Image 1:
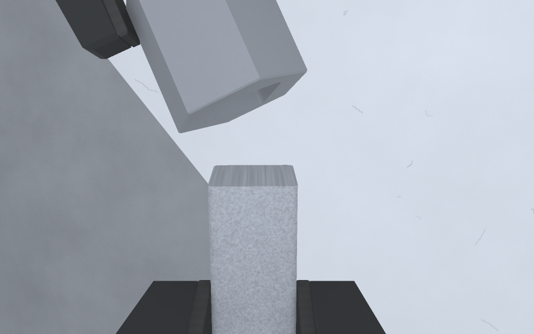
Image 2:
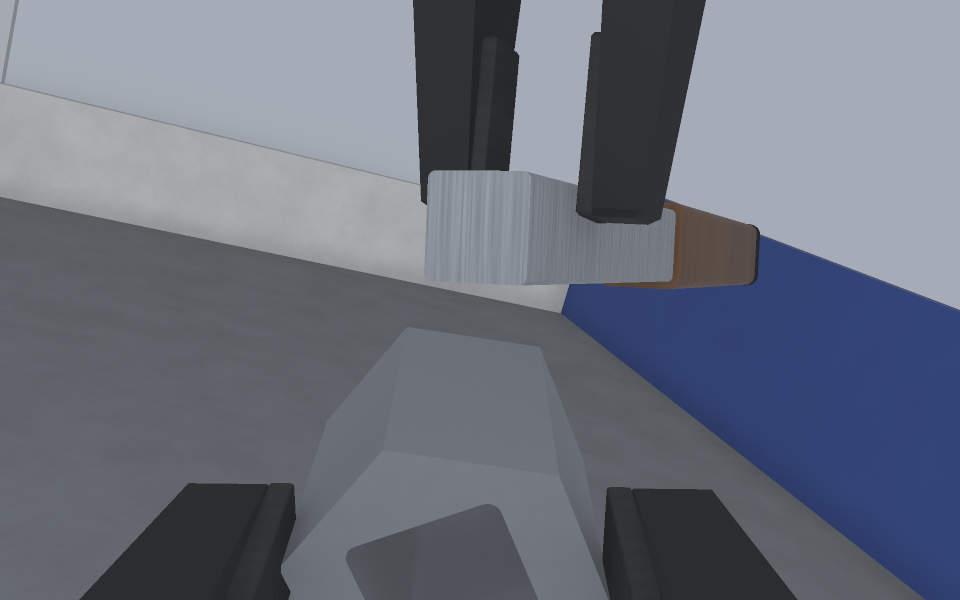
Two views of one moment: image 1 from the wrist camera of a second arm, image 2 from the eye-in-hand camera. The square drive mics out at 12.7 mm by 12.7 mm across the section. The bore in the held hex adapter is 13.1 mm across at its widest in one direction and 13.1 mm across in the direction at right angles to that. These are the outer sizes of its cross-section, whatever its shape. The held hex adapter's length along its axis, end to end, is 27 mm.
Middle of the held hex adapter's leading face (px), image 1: (241, 103)
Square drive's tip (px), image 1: (253, 174)
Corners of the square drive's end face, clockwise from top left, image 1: (214, 165), (292, 164), (298, 186), (207, 186)
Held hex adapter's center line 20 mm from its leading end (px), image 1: (199, 7)
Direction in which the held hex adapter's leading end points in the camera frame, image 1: [0.40, 0.91, -0.07]
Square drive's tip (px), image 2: (476, 227)
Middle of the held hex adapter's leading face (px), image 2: (455, 438)
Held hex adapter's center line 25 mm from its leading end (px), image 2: (448, 579)
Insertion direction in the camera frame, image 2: [0.40, -0.02, 0.92]
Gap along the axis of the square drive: 7.9 mm
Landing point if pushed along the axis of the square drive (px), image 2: (485, 428)
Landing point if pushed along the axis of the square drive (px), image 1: (242, 145)
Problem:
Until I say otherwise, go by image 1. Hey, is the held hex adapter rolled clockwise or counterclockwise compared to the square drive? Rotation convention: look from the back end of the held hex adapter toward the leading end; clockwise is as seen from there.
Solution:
Counterclockwise
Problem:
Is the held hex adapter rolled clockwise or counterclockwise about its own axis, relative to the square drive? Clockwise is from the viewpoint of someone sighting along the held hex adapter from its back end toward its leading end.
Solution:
Counterclockwise
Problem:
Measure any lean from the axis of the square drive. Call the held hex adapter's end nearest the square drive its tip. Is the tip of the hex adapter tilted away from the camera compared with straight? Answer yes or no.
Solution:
no
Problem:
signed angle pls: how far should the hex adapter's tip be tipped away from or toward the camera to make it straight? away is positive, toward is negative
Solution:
+19°
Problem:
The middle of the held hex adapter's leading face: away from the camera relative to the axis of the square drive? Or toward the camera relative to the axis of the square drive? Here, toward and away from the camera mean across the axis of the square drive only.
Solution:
Away
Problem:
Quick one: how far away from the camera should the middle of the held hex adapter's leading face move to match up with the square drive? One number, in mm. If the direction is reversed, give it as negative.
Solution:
-22.7
